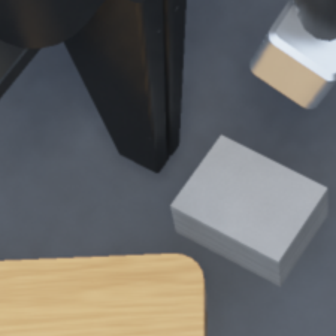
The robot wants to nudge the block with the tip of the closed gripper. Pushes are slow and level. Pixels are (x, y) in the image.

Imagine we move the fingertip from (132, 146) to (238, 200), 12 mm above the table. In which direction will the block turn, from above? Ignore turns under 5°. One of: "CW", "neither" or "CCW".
neither
